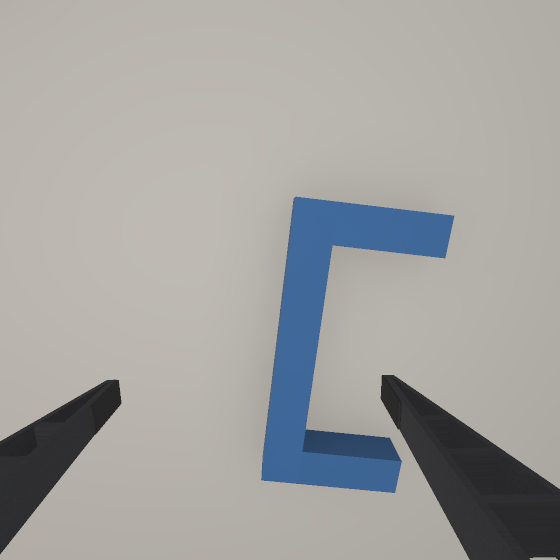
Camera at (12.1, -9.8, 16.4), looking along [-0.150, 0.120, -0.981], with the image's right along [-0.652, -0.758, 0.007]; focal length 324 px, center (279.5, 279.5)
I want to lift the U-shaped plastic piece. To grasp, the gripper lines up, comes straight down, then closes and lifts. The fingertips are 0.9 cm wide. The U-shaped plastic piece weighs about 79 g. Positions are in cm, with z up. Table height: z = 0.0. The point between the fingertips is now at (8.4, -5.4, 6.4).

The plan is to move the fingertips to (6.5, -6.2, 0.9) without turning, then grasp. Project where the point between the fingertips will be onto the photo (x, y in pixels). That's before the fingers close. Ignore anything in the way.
(295, 348)

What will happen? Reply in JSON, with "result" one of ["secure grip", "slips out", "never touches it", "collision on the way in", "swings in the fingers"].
{"result": "secure grip"}

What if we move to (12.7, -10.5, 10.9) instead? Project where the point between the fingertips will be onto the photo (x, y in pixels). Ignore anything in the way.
(286, 162)

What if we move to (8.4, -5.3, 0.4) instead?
(259, 330)
